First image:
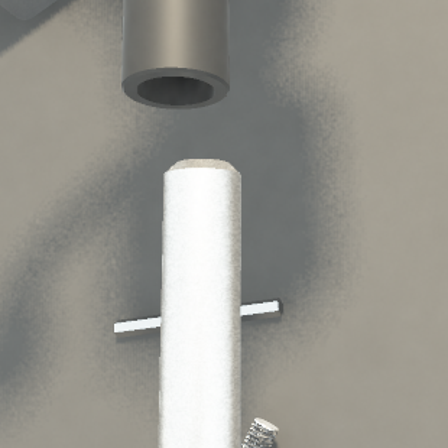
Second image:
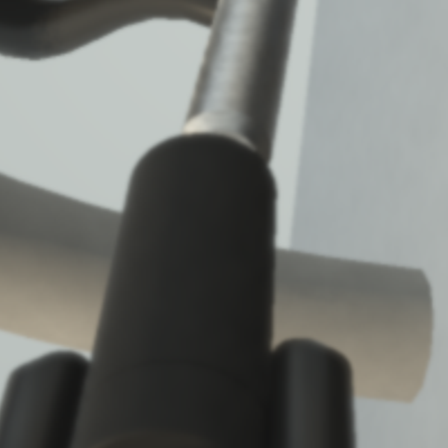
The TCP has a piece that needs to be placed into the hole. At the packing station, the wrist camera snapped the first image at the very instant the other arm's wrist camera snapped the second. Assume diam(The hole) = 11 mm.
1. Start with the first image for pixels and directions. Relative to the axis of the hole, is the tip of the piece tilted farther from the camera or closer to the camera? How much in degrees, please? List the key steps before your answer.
If it were straight, the piece would be seen about 74° from end-on
It's seen about 79° from end-on
Its back end leans 79 - 74 = 5° farther from the camera, so its tip points closer to the camera
Answer: Closer, 5 degrees
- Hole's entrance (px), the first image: (176,91)
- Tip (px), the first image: (203,164)
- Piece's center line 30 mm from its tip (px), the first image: (200,387)
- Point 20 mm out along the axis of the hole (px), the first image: (174,230)
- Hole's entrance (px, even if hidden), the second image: (203,191)
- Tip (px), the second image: (223,157)
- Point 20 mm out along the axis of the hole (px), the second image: (216,83)
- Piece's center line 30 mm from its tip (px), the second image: (255,16)
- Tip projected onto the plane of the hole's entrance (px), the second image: (217,219)
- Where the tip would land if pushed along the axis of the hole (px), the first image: (202,93)
